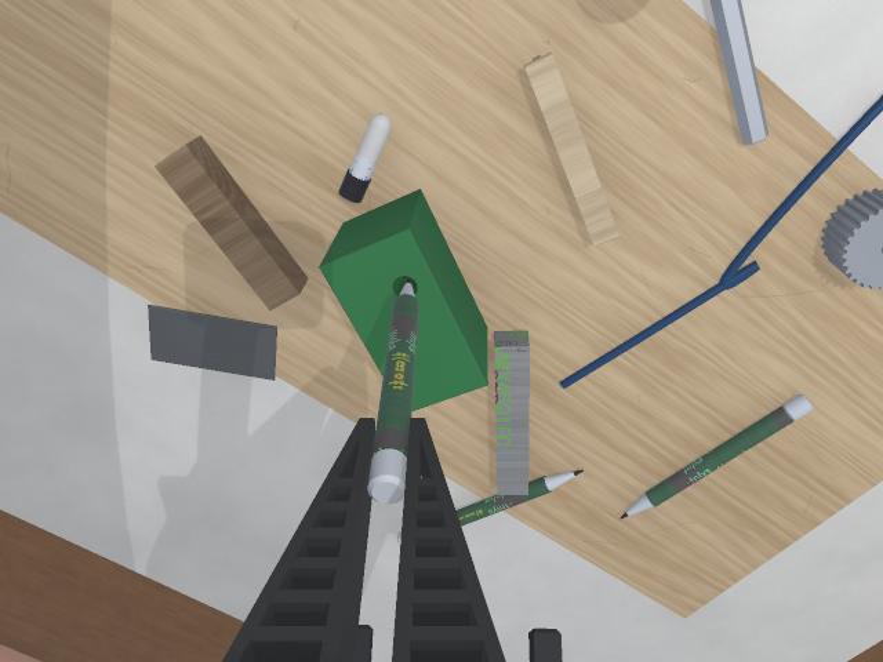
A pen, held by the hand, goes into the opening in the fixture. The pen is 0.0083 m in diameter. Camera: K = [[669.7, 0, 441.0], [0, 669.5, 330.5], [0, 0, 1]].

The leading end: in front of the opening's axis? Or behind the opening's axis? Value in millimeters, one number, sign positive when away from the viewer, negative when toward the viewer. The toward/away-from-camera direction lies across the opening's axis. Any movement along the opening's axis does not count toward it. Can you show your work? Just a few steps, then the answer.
Leading end at (408, 280), opening at (404, 287)
Gap along the axis ≈ 0.2 mm
Pushed straight in, it lands at (408, 279)
Its miss has a component of 8.5 px toward the viewer
Scale that way ≈ 2.62 px/mm
Offset = 8.5 / 2.62 = 3.2 mm
Answer: -3.2
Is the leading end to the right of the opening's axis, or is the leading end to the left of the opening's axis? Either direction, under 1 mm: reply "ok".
ok
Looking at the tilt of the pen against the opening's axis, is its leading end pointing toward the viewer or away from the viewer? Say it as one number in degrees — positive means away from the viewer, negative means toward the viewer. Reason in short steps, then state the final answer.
Leading end at (408, 280)
50 mm back along its center line: (400, 358)
If it were straight, that would be at (390, 354)
The difference has a component of 1.2 px away from the viewer
At about 3.06 px/mm, that's 1.2 / 3.06 = 0.4 mm
Its back end leans asin(0.4 / 50) = 0° that way
Answer: 0
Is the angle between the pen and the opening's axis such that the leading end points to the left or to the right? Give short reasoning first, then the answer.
Leading end at (408, 280)
50 mm back along its center line: (400, 358)
If it were straight, that would be at (390, 354)
The difference has a component of 10.8 px to the right
At about 3.6 px/mm, that's 10.8 / 3.6 = 3.0 mm
Its back end leans asin(3.0 / 50) = 3° that way, so its leading end points to the left
Answer: Left
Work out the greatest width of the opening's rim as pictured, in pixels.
25 px
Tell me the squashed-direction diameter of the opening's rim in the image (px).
23 px
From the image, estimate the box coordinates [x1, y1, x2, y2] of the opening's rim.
[392, 276, 417, 299]
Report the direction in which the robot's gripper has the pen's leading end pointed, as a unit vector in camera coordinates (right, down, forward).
[0.00, -0.50, 0.87]
